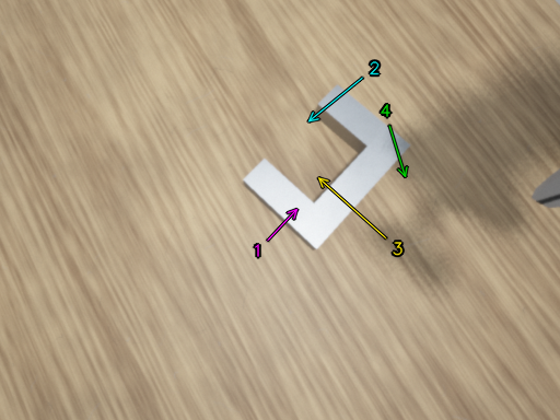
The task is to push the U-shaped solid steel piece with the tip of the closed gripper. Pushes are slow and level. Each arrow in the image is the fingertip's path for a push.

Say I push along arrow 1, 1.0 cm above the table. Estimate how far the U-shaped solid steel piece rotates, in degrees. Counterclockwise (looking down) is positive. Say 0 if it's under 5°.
0
